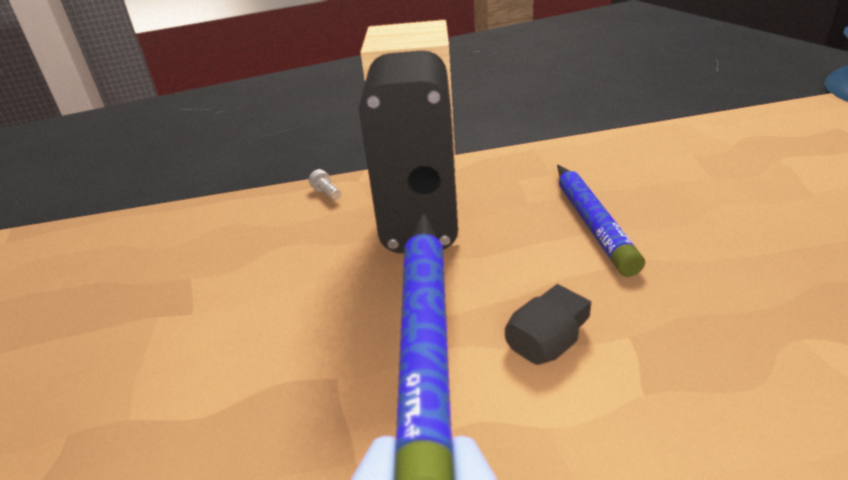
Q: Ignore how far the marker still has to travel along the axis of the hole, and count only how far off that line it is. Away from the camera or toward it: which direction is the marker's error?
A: Toward the camera.
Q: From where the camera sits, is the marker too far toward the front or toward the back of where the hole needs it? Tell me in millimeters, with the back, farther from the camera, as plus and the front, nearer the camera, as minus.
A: -3.2 mm
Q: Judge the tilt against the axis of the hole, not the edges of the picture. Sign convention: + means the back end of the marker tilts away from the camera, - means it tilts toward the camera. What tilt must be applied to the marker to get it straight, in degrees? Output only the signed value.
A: -2
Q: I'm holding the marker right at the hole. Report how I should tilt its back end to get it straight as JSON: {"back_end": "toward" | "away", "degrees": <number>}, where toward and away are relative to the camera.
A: {"back_end": "toward", "degrees": 2}
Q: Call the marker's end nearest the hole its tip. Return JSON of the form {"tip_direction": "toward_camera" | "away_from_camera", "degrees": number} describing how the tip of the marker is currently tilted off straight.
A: {"tip_direction": "toward_camera", "degrees": 2}
